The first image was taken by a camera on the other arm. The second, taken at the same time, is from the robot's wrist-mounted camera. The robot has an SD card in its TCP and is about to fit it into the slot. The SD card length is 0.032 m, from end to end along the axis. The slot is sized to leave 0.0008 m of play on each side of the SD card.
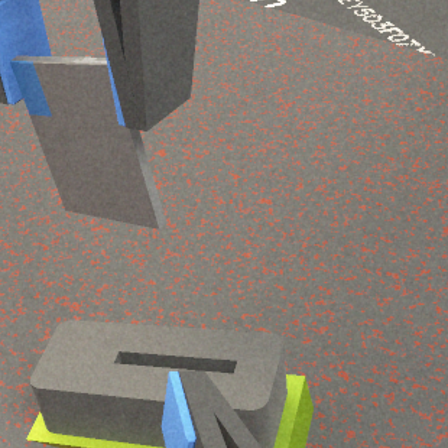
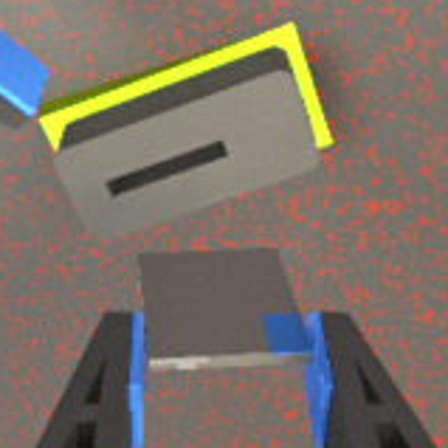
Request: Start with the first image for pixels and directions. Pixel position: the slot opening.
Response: (174, 362)
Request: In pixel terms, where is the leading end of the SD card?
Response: (113, 217)
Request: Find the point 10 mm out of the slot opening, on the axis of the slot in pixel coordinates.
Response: (167, 326)
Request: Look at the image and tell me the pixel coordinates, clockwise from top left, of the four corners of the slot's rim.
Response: (118, 351), (237, 360), (233, 373), (113, 363)
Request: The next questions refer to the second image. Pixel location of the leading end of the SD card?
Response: (207, 255)
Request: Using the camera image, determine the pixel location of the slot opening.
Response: (166, 168)
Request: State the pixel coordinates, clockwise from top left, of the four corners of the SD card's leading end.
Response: (137, 252), (276, 247), (275, 258), (137, 263)
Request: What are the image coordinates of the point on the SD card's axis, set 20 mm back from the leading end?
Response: (221, 317)
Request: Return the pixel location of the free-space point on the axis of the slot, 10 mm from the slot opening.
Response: (165, 191)
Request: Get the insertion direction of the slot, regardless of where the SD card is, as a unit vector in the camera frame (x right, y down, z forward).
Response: [0.00, -0.56, 0.83]
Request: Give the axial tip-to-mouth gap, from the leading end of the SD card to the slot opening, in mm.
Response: 35
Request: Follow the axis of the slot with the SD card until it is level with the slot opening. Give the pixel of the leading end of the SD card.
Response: (204, 166)
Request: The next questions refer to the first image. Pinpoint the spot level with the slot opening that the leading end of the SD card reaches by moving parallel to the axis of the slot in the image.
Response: (143, 351)
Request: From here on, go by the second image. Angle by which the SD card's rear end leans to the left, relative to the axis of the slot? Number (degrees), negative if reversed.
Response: -5
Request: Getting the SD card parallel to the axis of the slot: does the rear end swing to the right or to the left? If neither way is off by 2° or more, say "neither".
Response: left
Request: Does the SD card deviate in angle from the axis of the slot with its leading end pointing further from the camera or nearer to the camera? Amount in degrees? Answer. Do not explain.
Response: 2° further
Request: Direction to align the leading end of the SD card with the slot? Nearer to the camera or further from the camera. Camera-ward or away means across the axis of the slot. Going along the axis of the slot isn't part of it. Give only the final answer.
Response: further
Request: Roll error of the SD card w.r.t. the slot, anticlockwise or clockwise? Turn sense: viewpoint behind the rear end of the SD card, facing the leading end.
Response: clockwise
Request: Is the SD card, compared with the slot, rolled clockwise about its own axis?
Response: yes
